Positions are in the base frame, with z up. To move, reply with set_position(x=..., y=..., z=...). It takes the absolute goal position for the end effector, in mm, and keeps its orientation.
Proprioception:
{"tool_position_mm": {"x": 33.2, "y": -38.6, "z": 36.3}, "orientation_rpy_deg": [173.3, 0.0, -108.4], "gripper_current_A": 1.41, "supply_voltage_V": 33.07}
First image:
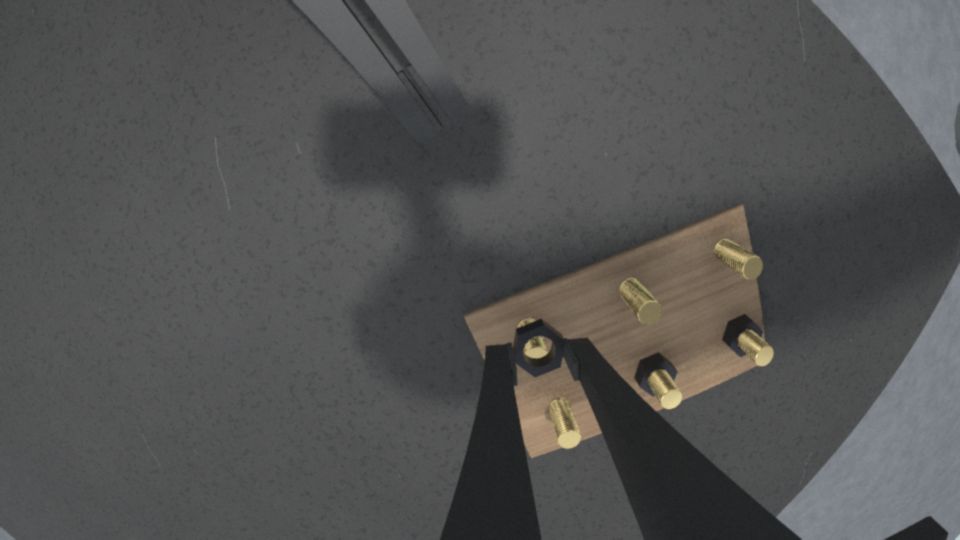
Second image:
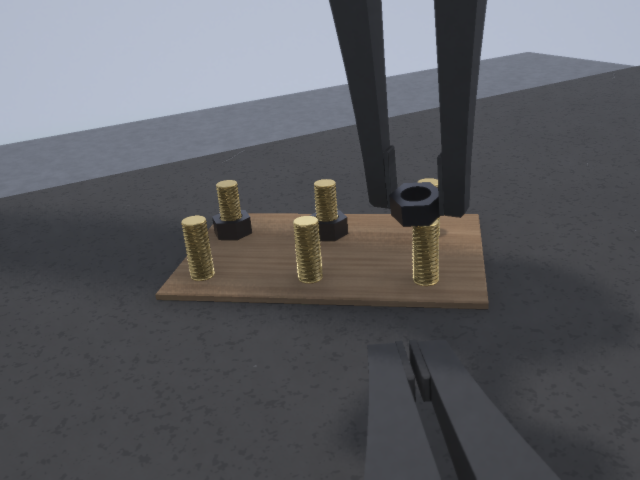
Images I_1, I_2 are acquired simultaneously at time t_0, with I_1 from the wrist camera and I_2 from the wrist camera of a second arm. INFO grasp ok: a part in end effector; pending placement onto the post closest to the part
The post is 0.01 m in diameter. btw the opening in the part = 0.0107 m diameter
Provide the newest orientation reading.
[173.3, 0.0, -108.4]
